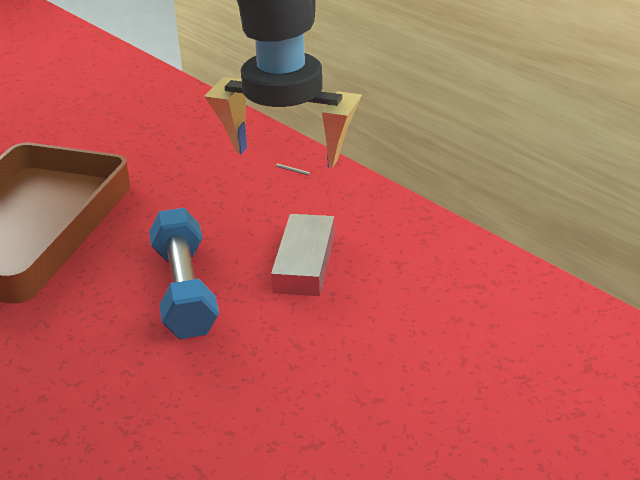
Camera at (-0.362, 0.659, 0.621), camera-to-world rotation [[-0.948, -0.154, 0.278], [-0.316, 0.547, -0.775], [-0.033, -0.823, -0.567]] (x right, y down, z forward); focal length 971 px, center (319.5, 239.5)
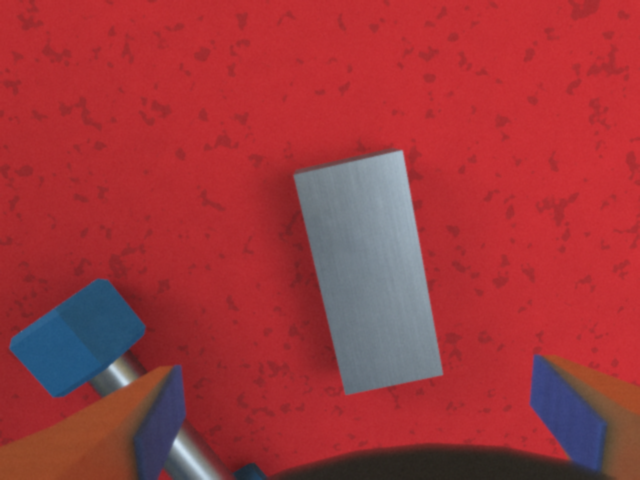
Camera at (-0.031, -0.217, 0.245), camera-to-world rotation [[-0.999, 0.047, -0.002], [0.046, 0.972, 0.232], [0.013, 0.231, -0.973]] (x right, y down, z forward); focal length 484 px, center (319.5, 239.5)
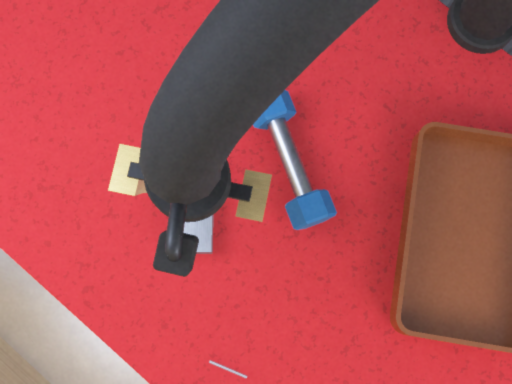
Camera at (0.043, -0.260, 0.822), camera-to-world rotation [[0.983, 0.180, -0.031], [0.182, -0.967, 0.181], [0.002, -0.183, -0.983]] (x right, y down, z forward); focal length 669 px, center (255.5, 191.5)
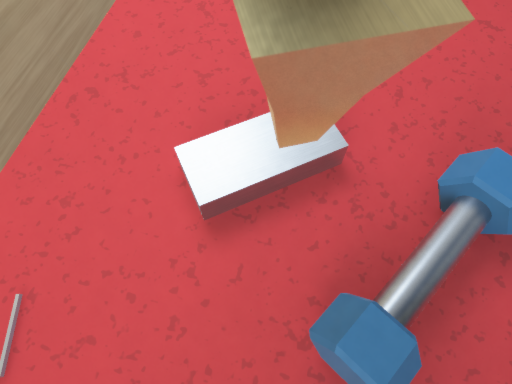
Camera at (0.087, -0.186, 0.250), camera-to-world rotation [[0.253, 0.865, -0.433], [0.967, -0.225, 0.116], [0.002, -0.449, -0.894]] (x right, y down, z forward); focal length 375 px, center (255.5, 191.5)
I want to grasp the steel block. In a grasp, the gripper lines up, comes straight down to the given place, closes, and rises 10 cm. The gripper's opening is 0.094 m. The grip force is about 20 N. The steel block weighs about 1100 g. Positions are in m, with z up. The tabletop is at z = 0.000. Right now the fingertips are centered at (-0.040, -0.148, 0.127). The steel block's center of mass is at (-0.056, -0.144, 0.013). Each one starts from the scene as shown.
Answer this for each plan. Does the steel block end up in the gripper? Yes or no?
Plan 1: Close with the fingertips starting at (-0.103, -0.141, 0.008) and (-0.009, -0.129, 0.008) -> Yes
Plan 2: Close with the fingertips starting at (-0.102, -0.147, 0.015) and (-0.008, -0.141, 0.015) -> Yes
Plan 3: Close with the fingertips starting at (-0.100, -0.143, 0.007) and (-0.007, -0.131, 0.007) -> Yes
